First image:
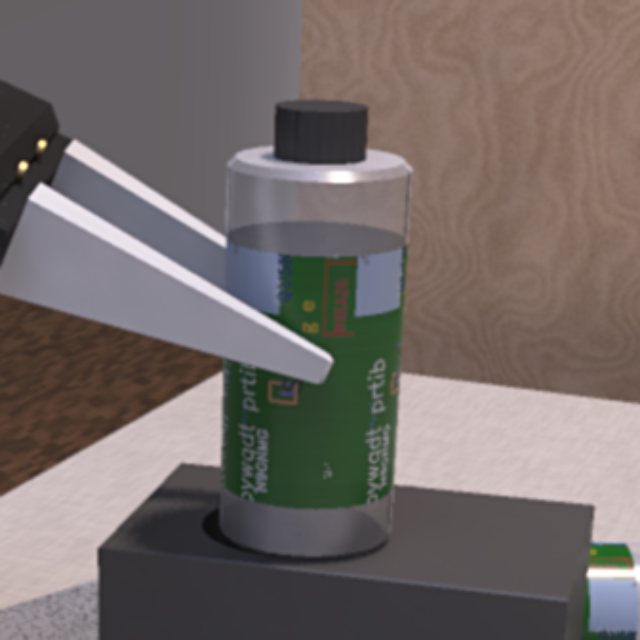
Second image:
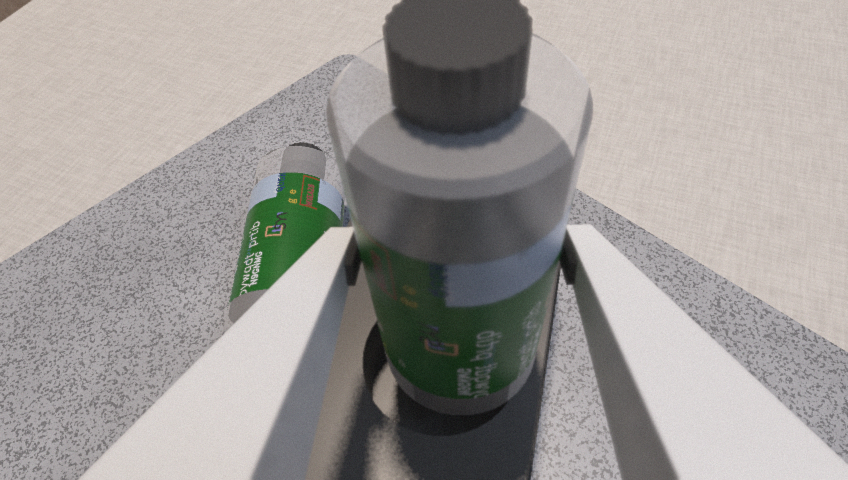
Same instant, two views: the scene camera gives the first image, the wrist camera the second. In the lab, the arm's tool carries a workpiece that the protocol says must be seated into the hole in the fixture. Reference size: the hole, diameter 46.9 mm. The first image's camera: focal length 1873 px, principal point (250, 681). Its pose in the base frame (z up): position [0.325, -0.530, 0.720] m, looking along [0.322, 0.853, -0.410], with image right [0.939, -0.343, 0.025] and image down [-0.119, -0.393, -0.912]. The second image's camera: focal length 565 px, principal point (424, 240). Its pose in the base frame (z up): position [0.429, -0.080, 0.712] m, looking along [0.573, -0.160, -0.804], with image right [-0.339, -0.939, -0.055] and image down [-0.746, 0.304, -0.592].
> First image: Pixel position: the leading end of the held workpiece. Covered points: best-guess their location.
(305, 533)
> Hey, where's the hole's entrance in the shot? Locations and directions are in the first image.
(291, 526)
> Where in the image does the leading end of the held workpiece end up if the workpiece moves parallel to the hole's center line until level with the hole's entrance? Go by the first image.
(305, 534)
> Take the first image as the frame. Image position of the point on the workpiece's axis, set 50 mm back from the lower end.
(312, 343)
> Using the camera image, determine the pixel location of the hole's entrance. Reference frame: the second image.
(440, 356)
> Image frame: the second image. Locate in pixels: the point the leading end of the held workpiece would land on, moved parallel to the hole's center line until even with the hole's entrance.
(460, 345)
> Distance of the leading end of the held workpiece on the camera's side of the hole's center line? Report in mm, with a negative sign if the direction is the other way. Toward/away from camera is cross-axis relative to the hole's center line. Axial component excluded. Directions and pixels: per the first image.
+5.6
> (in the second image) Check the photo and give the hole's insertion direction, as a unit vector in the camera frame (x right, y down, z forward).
[0.06, 0.59, 0.80]
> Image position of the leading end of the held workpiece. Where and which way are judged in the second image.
(460, 344)
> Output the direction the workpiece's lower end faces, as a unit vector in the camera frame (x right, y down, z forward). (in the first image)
[-0.02, 0.91, 0.41]
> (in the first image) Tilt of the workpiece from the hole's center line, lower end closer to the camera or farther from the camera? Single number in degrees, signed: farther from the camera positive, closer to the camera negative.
0
